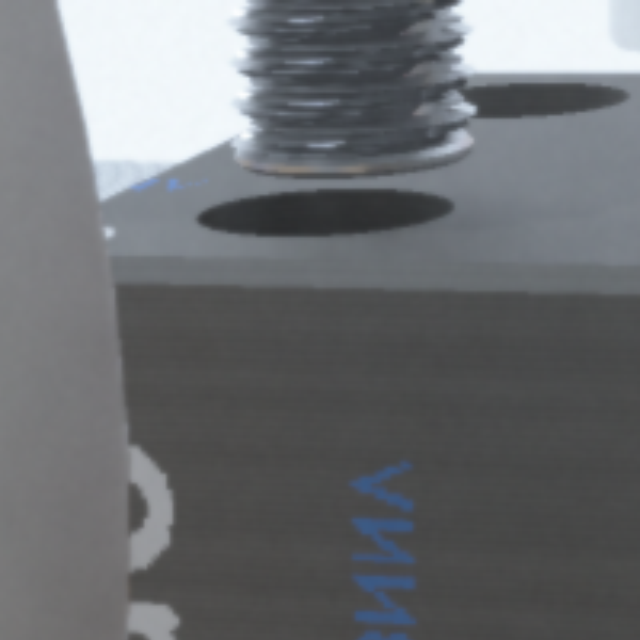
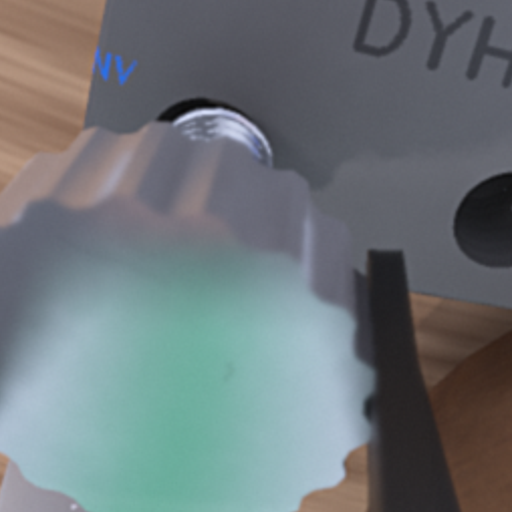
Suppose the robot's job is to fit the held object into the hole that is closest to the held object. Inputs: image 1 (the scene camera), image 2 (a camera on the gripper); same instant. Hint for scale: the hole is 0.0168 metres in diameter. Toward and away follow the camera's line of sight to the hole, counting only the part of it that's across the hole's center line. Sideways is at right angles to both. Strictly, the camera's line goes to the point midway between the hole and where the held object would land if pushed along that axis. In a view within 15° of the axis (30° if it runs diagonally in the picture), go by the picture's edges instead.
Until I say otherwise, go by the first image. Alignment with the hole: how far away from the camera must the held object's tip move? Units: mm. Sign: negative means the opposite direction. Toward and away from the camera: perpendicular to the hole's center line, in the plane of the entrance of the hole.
-0.4

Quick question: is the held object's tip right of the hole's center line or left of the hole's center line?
right

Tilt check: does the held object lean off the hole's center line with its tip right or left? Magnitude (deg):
0 degrees

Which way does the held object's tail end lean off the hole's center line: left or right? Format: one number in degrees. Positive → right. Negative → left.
0

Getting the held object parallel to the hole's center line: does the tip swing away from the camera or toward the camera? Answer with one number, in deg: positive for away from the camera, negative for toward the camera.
0
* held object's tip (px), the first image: (354, 159)
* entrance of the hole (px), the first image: (324, 211)
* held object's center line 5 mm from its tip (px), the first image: (351, 80)
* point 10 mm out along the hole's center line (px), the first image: (319, 54)
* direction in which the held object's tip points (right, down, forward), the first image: [0.06, 0.93, 0.37]
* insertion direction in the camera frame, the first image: [0.06, 0.92, 0.38]
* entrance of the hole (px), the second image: (205, 153)
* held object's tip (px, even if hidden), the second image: (216, 159)
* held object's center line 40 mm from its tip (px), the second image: (157, 341)
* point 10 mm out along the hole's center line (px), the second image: (194, 185)
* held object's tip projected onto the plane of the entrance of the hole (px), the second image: (219, 150)
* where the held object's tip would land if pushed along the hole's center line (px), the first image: (356, 209)

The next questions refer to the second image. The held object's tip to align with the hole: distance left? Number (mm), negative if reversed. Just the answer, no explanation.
1.7
